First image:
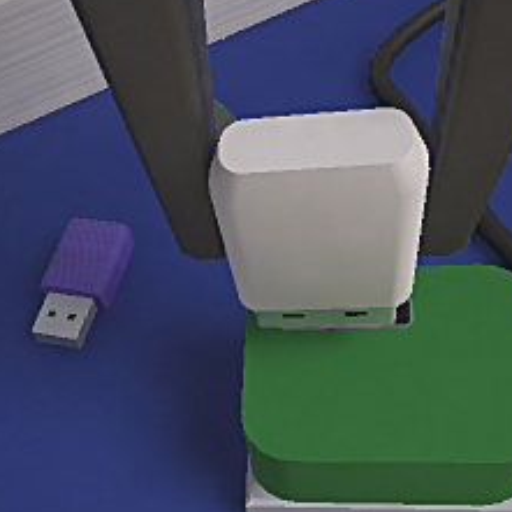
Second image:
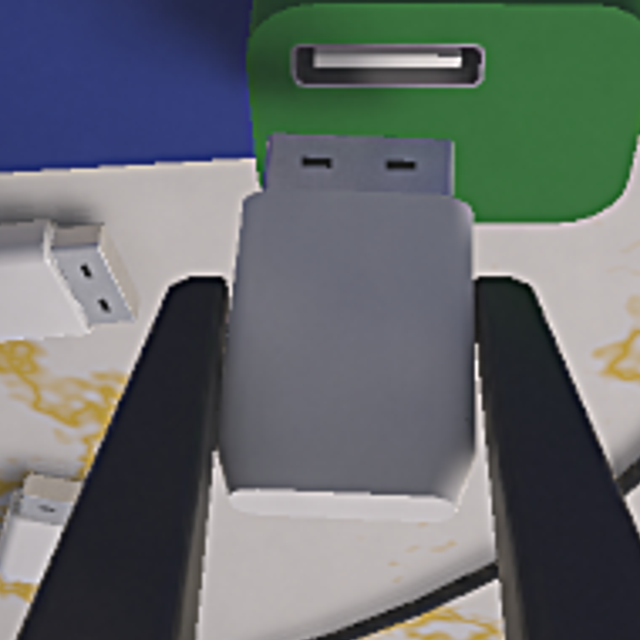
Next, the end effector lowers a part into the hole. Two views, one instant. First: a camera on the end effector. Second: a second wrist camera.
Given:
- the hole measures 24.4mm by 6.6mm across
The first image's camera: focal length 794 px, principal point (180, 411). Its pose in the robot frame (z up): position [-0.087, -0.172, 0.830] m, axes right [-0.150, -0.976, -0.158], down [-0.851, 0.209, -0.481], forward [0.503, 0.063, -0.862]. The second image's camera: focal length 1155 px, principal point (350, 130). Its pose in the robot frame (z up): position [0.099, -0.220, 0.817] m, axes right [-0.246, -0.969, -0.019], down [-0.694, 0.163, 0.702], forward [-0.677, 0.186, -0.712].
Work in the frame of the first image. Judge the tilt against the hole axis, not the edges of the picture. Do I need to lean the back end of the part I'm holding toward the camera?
No.
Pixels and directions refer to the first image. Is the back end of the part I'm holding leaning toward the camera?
Yes.
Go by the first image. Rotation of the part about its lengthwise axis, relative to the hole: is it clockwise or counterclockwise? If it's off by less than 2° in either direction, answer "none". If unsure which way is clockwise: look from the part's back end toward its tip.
none
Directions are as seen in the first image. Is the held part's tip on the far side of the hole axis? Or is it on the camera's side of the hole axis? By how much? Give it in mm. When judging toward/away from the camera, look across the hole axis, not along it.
Camera's side, 6.3 mm
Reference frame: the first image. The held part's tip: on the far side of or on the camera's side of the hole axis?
Camera's side
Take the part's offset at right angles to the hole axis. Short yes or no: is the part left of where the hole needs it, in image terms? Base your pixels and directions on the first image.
Yes
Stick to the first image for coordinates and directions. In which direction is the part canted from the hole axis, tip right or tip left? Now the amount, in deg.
Right, 2°
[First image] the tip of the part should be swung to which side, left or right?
left
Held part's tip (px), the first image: (325, 310)
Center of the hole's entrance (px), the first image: (344, 311)
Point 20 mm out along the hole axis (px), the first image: (346, 242)
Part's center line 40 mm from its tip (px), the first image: (316, 172)
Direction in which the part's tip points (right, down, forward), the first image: [0.20, 0.34, 0.92]
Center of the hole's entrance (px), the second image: (387, 65)
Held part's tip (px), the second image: (360, 149)
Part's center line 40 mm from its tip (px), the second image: (345, 446)
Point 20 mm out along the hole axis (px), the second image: (388, 176)
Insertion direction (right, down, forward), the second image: [0.02, -0.70, 0.71]
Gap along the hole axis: 9.3 mm
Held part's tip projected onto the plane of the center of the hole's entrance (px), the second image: (361, 100)
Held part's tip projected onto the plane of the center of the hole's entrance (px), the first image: (325, 339)
